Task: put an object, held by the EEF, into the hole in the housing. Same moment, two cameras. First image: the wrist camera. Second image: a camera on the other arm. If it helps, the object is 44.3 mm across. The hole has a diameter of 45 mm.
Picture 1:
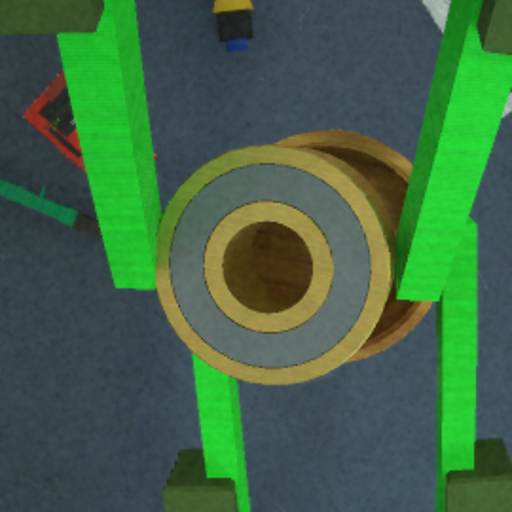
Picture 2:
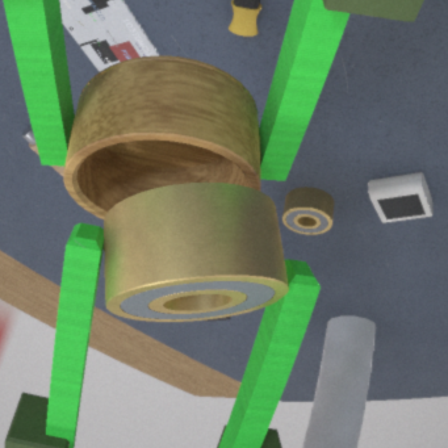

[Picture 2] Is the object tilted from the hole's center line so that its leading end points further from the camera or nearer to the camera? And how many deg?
nearer, 4 deg

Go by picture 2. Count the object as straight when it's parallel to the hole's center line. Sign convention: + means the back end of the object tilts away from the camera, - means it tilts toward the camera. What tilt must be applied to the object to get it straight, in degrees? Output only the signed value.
-4
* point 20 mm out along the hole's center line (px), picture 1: [327, 267]
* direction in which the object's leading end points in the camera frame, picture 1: [0.15, -0.16, 0.98]
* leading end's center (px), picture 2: [190, 221]
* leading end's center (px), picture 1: [290, 253]
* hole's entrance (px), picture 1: [328, 250]
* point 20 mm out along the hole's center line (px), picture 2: [155, 263]
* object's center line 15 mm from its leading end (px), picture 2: [195, 277]
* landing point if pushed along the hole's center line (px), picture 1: [292, 247]

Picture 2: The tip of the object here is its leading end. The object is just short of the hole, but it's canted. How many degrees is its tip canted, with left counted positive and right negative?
+7°

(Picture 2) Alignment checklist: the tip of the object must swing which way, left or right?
right
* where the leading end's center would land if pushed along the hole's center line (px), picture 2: [191, 195]
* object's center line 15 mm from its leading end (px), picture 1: [274, 262]

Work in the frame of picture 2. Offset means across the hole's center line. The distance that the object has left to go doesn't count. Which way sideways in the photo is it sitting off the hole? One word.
right

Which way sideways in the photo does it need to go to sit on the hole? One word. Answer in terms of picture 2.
left
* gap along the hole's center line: 7 mm
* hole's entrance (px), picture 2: [161, 192]
